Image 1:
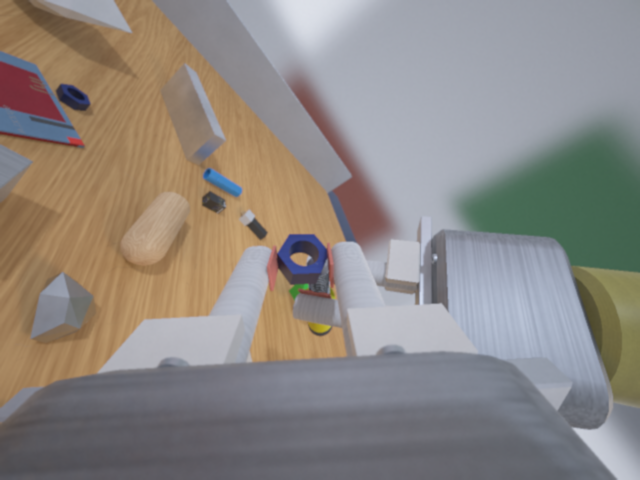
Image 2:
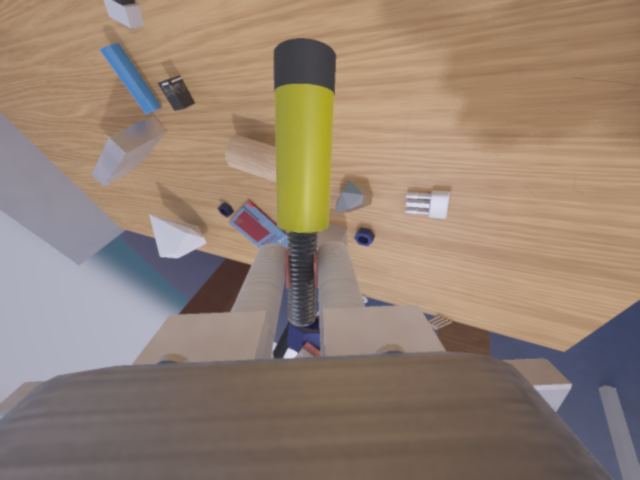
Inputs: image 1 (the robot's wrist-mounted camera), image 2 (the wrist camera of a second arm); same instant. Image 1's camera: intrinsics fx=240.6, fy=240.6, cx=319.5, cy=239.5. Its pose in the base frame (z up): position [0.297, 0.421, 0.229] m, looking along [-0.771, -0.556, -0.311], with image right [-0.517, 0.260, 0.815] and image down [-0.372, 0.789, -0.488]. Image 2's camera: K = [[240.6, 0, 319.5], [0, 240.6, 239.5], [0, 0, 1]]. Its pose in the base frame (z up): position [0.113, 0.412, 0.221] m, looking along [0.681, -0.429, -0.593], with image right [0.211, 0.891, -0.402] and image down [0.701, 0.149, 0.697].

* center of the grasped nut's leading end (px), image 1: [301, 264]
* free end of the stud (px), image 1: [318, 265]
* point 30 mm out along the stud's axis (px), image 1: [316, 226]
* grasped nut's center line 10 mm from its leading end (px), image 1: [304, 252]
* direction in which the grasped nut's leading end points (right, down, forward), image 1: [-0.19, 0.58, 0.79]
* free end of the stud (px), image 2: [301, 318]
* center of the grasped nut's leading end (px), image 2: [313, 323]
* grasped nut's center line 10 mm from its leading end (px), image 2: [311, 344]
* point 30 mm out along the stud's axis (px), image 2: [301, 375]
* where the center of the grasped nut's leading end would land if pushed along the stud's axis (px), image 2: [313, 310]
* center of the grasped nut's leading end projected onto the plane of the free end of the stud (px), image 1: [302, 271]
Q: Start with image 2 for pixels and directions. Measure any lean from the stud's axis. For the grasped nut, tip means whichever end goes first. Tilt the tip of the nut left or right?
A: Left
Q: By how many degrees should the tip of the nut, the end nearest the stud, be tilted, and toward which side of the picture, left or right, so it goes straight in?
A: 4° to the left
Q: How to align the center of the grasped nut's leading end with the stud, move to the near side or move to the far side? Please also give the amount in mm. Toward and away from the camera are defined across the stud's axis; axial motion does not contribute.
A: near side, 6.5 mm
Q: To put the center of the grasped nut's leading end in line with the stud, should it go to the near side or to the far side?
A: near side
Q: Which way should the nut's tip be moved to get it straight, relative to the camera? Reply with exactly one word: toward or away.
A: toward
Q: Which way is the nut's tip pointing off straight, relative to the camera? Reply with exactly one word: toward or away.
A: away
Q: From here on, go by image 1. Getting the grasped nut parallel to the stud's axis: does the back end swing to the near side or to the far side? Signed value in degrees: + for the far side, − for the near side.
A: 0
